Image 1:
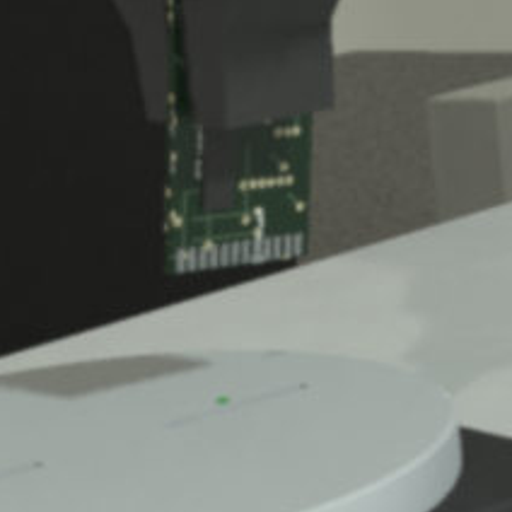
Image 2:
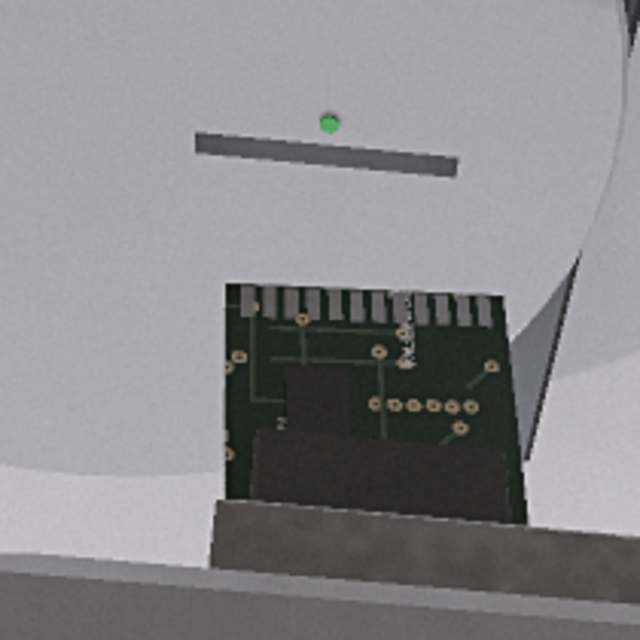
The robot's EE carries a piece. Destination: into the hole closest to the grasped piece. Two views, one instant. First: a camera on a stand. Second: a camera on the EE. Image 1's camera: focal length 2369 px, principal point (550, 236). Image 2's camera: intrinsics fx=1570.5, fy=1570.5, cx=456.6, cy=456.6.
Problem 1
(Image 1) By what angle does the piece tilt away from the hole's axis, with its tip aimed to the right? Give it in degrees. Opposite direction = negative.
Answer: -8

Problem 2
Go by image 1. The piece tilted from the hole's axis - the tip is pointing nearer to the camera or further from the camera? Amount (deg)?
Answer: 4 degrees further

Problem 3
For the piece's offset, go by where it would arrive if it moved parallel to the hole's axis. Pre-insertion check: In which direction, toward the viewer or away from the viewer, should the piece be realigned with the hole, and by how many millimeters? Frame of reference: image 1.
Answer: Toward the viewer, 4 mm

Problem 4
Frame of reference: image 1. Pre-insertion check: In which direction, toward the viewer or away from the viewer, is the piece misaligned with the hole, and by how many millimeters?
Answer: Away from the viewer, 4 mm
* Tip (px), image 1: (237, 264)
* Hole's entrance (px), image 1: (237, 405)
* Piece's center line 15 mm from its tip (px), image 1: (239, 172)
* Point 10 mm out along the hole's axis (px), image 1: (230, 344)
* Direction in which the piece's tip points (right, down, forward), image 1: [-0.06, 0.97, 0.24]
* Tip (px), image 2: (365, 293)
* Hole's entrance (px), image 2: (327, 155)
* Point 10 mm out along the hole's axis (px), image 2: (322, 219)
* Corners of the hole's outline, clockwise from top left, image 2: (194, 132), (459, 157), (455, 178), (194, 153)
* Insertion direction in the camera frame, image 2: [-0.01, -0.76, 0.65]
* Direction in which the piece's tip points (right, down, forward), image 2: [-0.07, -0.84, 0.53]
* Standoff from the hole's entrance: 22 mm
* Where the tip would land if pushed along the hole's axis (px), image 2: (372, 143)
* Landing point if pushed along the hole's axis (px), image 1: (253, 396)

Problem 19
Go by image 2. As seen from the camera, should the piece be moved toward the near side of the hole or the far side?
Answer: far

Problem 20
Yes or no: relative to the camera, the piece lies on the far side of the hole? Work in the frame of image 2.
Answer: No
